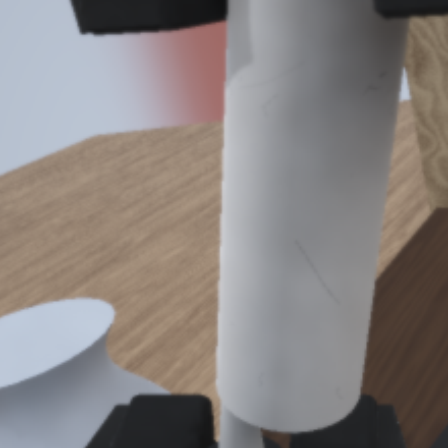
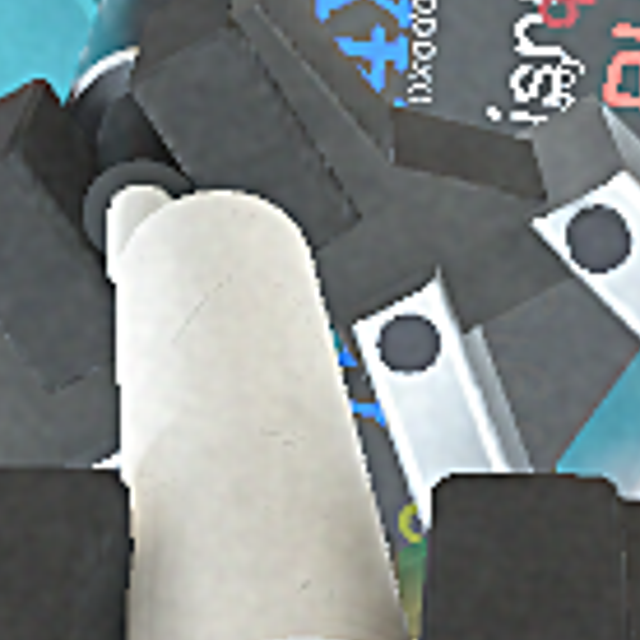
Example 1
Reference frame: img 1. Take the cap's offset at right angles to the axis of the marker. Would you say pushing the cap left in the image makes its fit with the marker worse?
No
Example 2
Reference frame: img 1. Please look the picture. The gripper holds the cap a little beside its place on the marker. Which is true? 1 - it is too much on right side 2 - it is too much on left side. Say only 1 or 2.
1
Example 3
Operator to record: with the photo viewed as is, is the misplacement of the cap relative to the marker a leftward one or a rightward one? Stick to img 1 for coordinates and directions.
Rightward
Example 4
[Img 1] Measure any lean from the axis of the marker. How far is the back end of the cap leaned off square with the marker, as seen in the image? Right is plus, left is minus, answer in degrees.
5°
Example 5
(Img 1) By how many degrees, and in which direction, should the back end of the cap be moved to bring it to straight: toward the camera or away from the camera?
4°, away from the camera
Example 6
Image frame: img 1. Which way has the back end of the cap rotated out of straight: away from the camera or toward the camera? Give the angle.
Toward the camera, 4°
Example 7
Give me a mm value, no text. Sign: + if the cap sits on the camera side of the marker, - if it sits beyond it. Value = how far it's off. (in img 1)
3
